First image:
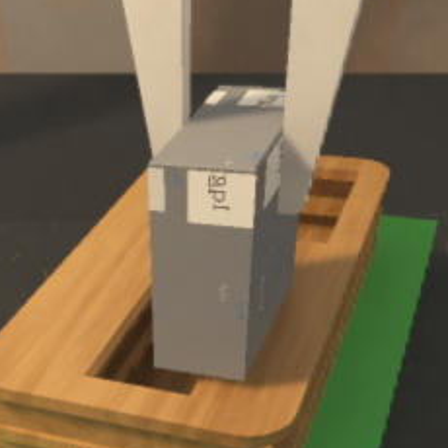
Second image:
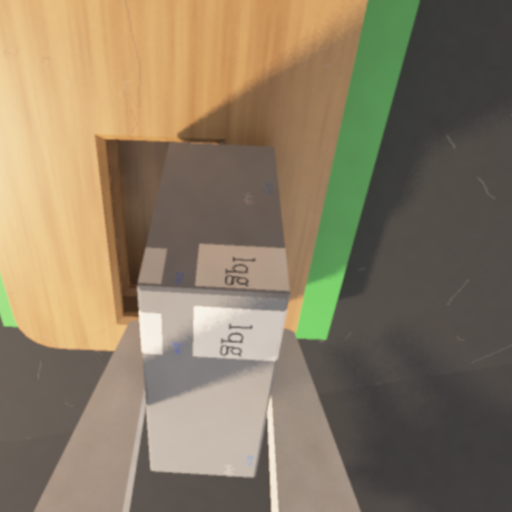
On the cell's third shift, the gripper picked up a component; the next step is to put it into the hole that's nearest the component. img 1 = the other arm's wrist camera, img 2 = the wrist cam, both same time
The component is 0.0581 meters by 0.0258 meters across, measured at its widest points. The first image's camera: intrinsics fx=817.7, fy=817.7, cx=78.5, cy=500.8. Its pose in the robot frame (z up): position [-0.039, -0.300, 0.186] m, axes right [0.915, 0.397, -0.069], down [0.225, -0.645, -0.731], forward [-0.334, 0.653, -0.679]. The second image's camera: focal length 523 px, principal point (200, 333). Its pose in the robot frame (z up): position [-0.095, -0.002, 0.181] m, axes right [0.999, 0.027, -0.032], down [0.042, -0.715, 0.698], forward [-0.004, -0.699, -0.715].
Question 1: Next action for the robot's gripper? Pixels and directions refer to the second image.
Move the component 15 mm to the left and 4 mm further from the camera. Then guide it straight in.
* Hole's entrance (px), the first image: (175, 326)
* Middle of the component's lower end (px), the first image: (227, 323)
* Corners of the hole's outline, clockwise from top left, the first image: (163, 274), (248, 285), (189, 391), (92, 373)
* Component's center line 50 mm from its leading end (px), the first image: (234, 152)
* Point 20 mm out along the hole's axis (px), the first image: (175, 266)
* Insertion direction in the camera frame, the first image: [0.07, 0.73, 0.68]
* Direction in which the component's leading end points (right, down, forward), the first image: [0.09, 0.74, 0.67]
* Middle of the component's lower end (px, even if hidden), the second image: (216, 242)
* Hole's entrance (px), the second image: (163, 245)
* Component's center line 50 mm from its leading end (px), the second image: (208, 373)
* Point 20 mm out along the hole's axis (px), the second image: (157, 289)
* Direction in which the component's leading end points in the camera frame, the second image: [0.05, -0.69, 0.72]
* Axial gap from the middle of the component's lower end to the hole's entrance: 2 mm
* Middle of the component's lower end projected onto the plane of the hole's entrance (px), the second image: (216, 238)
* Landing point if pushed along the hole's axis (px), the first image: (227, 328)

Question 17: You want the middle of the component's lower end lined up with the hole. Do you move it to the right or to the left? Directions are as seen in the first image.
Left

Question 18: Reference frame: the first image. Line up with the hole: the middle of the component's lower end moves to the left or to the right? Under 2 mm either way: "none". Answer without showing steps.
Left
